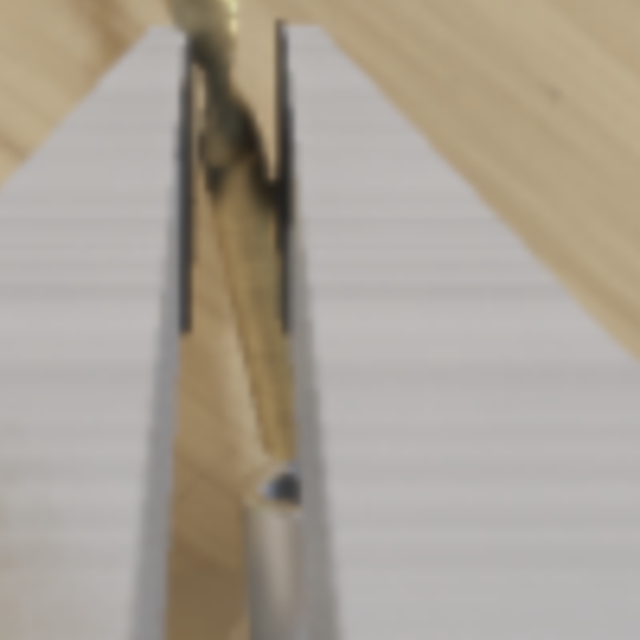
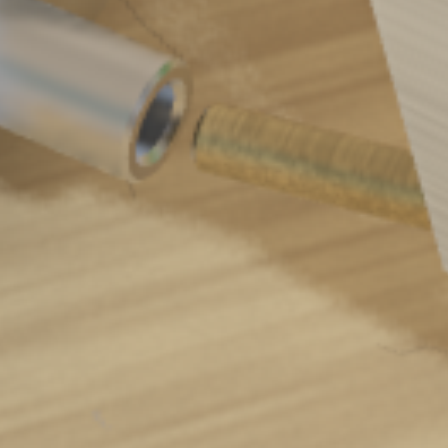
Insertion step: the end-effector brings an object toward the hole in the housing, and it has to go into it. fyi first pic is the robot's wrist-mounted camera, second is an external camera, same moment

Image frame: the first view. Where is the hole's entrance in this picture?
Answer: (298, 482)

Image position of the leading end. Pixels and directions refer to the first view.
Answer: (295, 446)

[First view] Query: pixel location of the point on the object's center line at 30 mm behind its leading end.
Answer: (221, 100)

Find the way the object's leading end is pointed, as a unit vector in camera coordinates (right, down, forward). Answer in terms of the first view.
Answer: [0.19, 0.90, 0.40]

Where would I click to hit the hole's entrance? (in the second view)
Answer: (161, 122)

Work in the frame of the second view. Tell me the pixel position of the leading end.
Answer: (204, 135)

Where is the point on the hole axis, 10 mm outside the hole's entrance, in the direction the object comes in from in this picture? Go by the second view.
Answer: (284, 175)

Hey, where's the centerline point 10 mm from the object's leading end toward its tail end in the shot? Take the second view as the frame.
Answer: (337, 169)

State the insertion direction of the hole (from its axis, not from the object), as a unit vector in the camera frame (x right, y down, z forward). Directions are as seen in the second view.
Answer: [-0.88, -0.33, 0.33]

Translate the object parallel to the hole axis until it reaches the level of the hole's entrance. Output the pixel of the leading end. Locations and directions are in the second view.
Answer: (161, 117)

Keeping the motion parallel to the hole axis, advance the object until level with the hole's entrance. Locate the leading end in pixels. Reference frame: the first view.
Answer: (297, 485)

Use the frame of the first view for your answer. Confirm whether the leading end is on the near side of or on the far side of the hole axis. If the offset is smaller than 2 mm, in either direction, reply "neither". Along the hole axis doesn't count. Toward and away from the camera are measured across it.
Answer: neither

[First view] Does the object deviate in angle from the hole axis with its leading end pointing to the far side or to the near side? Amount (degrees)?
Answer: Far side, 3°

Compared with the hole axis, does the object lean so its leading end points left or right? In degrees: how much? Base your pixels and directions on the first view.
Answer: Right, 8°

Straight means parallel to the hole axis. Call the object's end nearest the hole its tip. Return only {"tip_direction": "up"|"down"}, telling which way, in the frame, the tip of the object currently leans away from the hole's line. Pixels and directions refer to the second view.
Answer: {"tip_direction": "down"}
